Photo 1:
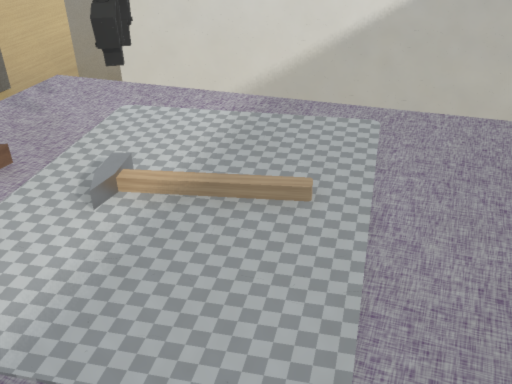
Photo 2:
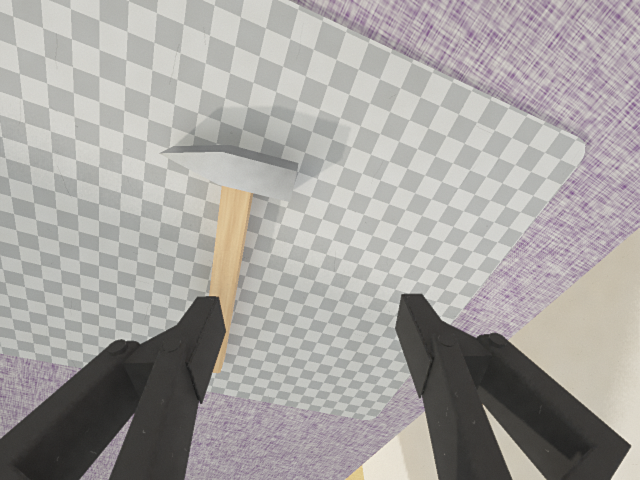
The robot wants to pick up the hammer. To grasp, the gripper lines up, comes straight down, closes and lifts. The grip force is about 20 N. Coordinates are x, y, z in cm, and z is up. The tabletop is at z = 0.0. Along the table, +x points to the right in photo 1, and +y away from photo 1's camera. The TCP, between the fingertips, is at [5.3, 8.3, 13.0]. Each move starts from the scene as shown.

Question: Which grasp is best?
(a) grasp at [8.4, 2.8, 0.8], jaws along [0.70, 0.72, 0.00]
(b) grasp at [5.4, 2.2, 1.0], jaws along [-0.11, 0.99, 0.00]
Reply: (a)

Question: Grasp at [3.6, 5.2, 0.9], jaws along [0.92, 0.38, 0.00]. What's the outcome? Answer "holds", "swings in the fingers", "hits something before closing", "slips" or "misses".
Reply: holds

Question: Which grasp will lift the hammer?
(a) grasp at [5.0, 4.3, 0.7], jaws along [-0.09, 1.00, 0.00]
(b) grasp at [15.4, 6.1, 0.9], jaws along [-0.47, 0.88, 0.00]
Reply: (a)

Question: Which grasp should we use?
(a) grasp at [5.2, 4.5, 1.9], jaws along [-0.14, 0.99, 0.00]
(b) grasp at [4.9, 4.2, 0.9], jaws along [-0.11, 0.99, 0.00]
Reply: (b)

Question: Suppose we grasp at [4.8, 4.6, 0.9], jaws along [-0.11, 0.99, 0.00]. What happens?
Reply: It's held firmly, and lifts cleanly.

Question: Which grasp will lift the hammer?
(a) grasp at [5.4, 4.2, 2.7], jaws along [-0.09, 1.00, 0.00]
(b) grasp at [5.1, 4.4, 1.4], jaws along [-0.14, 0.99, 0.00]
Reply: (b)
